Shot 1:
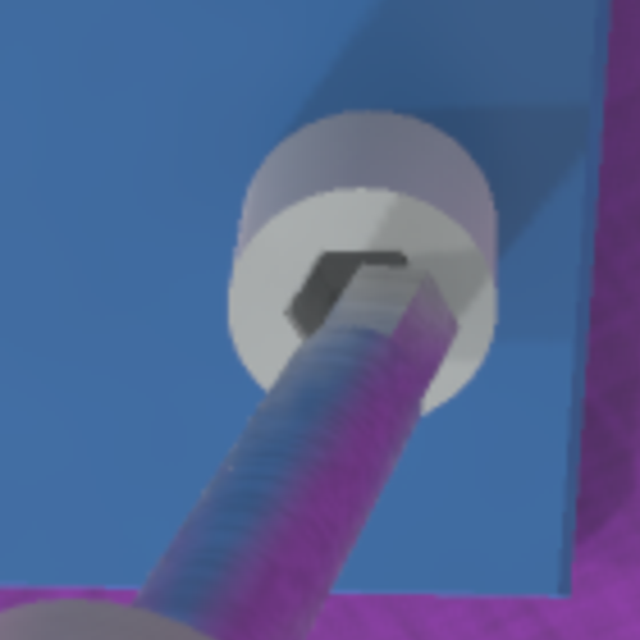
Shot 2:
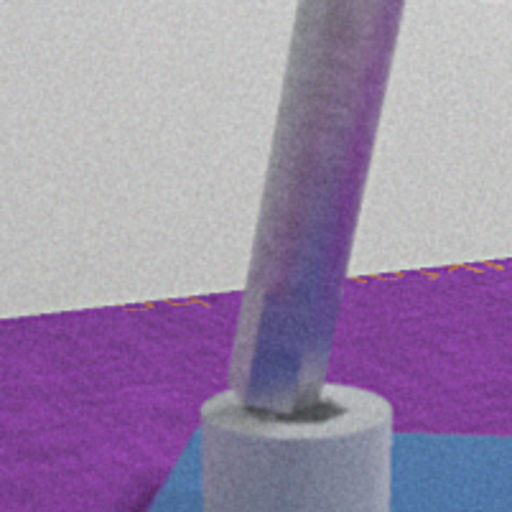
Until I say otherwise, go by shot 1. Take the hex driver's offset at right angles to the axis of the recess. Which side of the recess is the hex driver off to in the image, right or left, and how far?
Right, 2.0 mm
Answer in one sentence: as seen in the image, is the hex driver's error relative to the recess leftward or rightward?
Its error is rightward.
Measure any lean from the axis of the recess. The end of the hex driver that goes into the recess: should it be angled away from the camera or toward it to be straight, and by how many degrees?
Toward the camera, 5°
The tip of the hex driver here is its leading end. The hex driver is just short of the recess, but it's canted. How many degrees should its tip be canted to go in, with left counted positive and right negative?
+12°
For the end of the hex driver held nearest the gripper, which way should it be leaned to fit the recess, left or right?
right
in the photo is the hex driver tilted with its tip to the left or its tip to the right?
right
